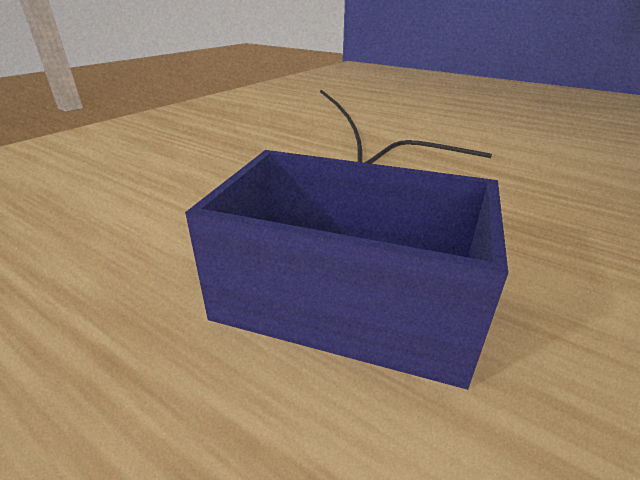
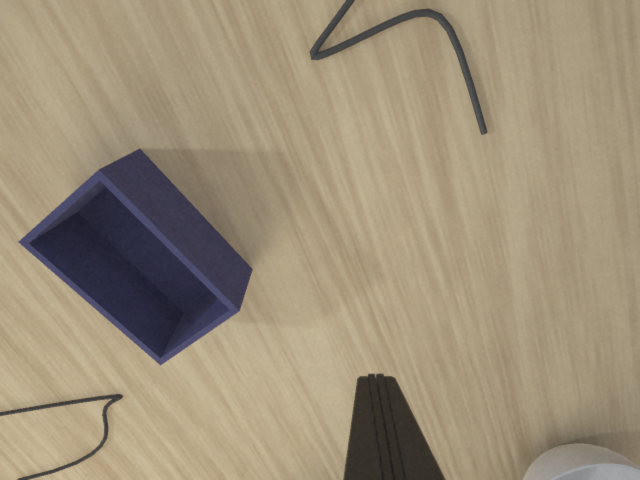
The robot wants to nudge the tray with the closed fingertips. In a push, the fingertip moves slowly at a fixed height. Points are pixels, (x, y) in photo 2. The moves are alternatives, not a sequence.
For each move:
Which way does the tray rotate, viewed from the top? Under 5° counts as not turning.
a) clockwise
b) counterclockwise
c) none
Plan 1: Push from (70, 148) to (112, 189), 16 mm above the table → c
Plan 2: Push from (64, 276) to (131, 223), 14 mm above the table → a
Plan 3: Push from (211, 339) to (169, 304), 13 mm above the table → a
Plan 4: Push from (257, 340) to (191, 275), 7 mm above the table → c
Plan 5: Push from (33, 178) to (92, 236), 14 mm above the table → b
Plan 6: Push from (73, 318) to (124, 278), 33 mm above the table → c
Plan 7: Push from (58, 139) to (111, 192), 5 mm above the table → c
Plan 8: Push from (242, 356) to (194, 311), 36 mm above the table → c
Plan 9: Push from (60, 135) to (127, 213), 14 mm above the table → c
